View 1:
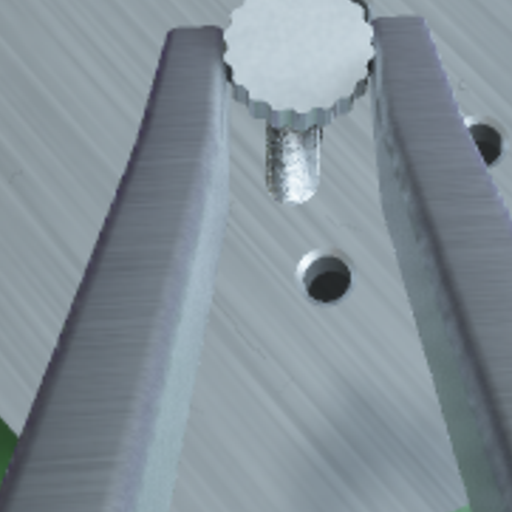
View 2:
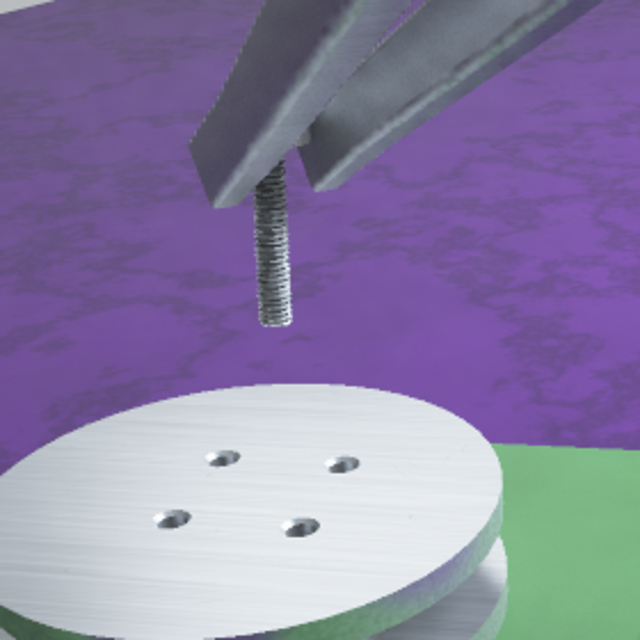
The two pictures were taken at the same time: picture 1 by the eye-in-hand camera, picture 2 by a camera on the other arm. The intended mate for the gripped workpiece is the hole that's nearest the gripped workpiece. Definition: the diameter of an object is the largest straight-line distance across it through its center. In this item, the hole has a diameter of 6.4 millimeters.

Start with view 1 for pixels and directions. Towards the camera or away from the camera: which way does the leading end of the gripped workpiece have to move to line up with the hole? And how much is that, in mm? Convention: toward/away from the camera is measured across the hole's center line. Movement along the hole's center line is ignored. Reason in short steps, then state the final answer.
View 1: tip at (291, 180), hole at (326, 276)
View 2: tip at (275, 321), hole at (299, 527)
Let g be the gap along the axis, d the offset away from view 1's camera, and s the offset to the right in view 1
s ≈ -1.2 mm
In view 1 it looks 11.1 mm out along the axis: 0.34 g + 0.94 d + 0.01 s = 11.1
In view 2 it looks 36.9 mm out along the axis: 0.88 g + 0.37 d + 0.3 s = 36.9
Solving: g = 44.1 mm, d = -4.1 mm
=> away, 4.1 mm

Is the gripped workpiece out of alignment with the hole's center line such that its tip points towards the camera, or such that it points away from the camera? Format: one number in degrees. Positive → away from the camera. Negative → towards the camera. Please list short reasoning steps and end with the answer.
If it were straight, the gripped workpiece would be seen about 23° from end-on
It's seen about 22° from end-on
Its upper end leans 23 - 22 = 1° towards the camera, so its tip points away from the camera
=> +1

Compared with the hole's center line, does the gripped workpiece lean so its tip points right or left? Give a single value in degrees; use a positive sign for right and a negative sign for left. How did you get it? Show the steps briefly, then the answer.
Tip at (291, 180)
30 mm back along its center line: (298, 64)
If it were straight, that would be at (261, 64)
The difference has a component of 35.7 px right
At about 10.36 px/mm, that's 35.7 / 10.36 = 3.4 mm
Its upper end leans asin(3.4 / 30) = 7° that way, so its tip points left
=> -7
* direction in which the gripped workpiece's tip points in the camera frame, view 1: [-0.09, 0.52, 0.85]
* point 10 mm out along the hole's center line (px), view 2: (292, 483)
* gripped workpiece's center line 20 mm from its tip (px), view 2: (270, 206)
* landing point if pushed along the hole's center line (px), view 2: (309, 535)
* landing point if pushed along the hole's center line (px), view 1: (324, 306)
